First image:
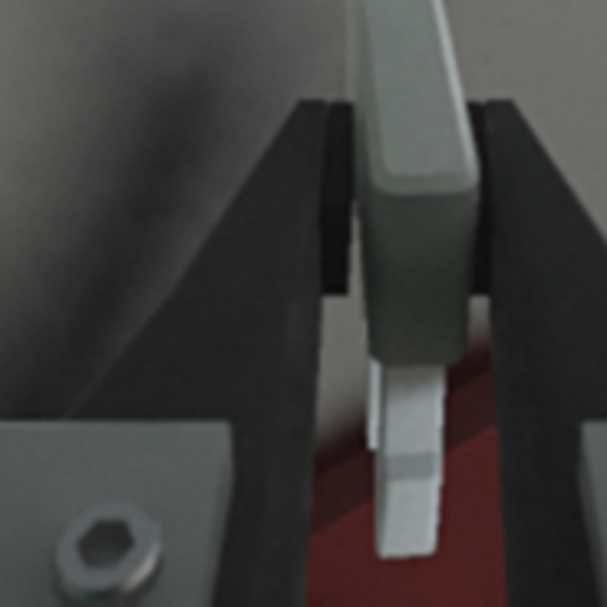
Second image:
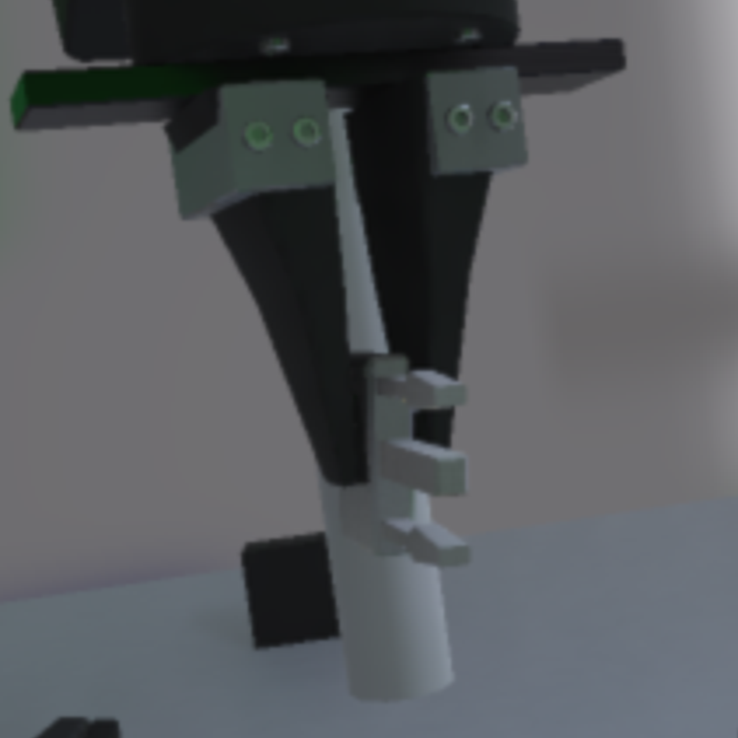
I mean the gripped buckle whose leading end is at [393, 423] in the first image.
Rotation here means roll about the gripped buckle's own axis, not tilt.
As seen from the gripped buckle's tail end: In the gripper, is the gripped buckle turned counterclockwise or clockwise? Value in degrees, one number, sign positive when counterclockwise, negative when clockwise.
5
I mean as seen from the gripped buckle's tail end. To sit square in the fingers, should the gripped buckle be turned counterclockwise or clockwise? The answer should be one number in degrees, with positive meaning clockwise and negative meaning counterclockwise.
5
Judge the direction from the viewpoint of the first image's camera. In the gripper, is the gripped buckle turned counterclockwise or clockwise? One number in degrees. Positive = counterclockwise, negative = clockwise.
5
